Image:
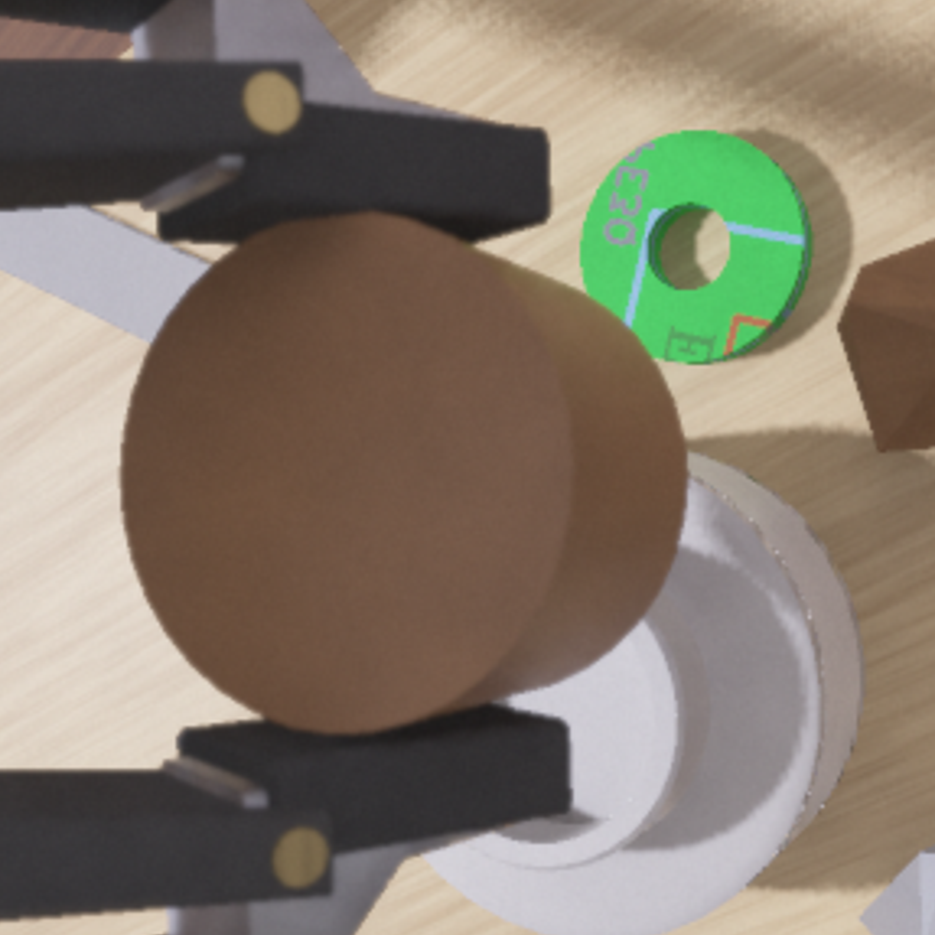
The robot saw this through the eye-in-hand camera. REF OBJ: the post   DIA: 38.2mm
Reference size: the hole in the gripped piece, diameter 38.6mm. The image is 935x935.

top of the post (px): (528, 711)
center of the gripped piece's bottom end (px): (484, 482)
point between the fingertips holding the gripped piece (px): (497, 473)
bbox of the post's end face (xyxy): [392, 557, 676, 865]
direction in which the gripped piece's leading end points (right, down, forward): [0.40, 0.02, 0.91]
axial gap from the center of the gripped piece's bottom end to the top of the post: 23.2 mm
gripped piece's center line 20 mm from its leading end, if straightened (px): (390, 486)
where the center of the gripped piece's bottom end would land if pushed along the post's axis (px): (569, 478)
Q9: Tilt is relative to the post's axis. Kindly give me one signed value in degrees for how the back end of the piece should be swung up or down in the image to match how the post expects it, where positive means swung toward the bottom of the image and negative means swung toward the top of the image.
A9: +3°
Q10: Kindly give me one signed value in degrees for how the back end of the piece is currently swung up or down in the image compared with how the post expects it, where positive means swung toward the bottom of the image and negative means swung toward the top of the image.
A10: -3°
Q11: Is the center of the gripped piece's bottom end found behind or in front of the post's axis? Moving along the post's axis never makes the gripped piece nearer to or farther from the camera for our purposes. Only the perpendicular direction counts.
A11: in front
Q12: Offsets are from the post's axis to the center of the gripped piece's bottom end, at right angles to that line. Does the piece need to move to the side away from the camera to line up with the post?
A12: Yes
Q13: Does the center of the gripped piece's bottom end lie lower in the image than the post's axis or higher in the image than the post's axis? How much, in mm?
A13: higher, 25.4 mm
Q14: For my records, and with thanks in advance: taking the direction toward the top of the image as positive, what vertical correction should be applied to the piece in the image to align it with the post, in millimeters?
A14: -25.4 mm
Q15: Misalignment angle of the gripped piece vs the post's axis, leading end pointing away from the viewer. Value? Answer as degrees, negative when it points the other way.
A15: 1
